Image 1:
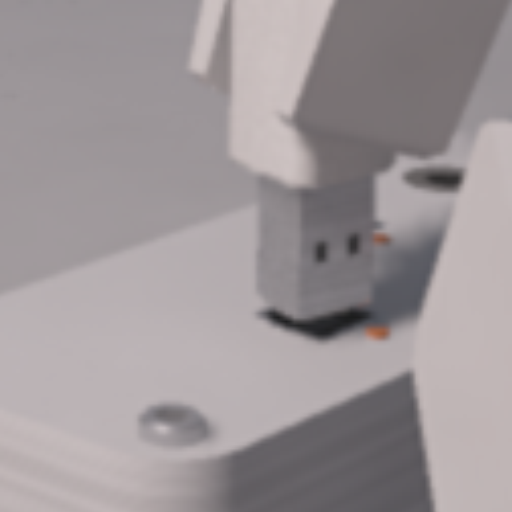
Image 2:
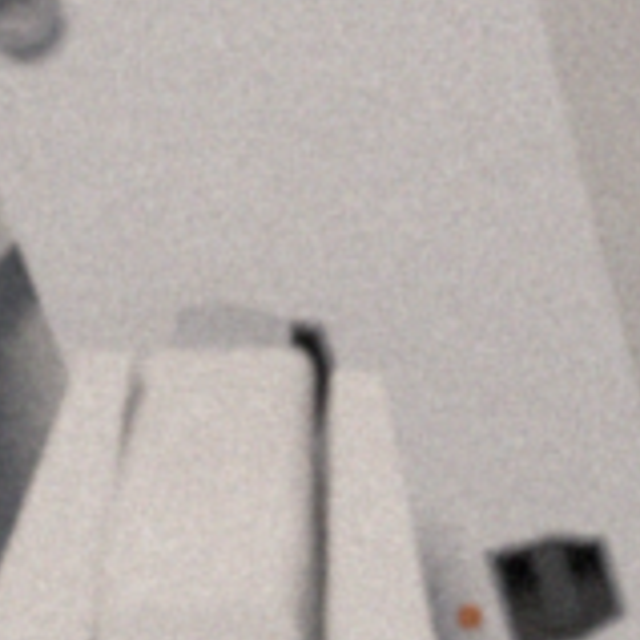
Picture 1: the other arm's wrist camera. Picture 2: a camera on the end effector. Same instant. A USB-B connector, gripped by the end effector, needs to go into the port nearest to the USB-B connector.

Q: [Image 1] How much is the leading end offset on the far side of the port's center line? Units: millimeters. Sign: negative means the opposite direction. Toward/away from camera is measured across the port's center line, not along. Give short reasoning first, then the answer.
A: Image 1: leading end at [308, 299], port at [315, 316]
Image 2: leading end at [236, 360], port at [276, 383]
Let g be the gap along the axis, d the offset away from image 1's camera, and s the offset to the right in image 1
s ≈ -0.7 mm
In image 1 it looks 1.4 mm out along the axis: 0.94 g + 0.34 d = 1.4
In image 2 it looks -2.7 mm across the axis (right is positive): 0.82 d - 0.58 s = -2.7
Solving: g = 2.9 mm, d = -3.8 mm
Final answer: -3.8
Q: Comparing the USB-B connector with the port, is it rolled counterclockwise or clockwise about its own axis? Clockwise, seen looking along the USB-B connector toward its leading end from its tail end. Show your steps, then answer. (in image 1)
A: Across its leading end, its midline runs from [271, 308] to [344, 290]
Matched to the port, that would run from [279, 312] to [335, 287]
So it's rolled about 15° clockwise
Final answer: Clockwise
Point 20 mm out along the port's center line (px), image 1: [325, 94]
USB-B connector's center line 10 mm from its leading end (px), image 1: [311, 188]
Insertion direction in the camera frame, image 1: [0.00, 0.96, 0.29]
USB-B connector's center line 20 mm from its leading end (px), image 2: [223, 486]
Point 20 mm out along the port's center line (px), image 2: [271, 516]
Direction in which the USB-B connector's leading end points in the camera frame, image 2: [-0.01, -0.39, 0.92]
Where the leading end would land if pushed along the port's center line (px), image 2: [238, 344]
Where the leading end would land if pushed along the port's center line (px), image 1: [306, 331]
